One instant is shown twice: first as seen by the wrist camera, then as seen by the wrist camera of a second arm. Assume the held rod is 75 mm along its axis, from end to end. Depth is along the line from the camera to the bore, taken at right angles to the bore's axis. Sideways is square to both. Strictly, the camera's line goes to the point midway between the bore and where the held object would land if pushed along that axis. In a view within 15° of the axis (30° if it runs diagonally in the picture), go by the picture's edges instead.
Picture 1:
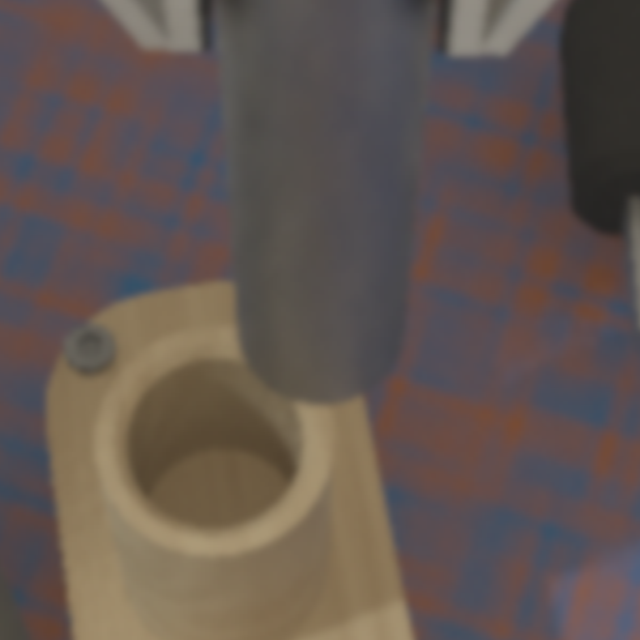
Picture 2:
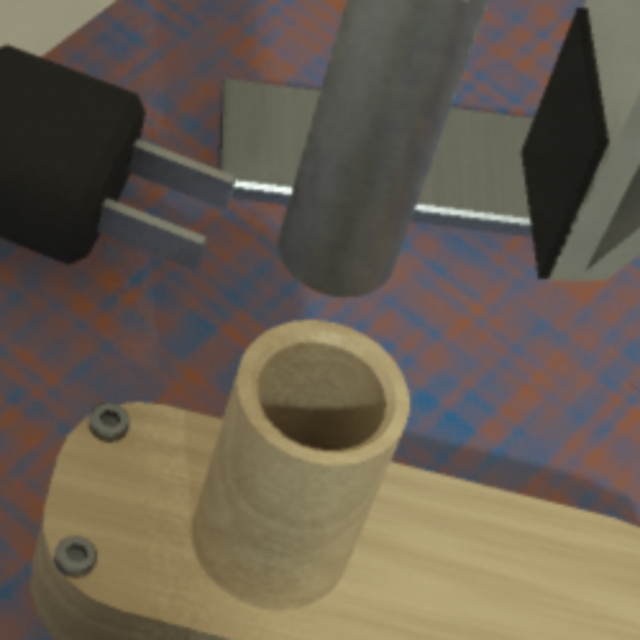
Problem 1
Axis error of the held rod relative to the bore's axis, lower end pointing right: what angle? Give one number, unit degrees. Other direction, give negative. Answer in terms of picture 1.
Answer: 0
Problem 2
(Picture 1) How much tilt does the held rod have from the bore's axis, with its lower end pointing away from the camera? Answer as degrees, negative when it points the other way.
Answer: -1
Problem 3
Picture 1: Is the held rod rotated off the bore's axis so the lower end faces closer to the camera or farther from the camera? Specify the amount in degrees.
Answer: closer, 1°
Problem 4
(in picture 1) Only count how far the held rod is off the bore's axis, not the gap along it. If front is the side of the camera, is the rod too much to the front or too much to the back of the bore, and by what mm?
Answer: Too much to the back, 4 mm.
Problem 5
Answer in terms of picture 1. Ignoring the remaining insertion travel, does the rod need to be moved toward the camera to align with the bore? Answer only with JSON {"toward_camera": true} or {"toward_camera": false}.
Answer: {"toward_camera": true}
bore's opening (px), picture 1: (214, 437)
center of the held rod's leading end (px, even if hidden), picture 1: (320, 330)
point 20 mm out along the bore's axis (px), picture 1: (207, 350)
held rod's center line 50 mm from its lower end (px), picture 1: (324, 23)
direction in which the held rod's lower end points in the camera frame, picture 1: [0.00, 0.53, 0.85]
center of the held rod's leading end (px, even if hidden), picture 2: (335, 255)
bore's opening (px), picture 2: (323, 390)
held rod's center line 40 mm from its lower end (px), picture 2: (409, 22)
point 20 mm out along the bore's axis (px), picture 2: (358, 291)
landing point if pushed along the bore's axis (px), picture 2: (312, 322)
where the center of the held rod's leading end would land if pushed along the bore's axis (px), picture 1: (319, 389)
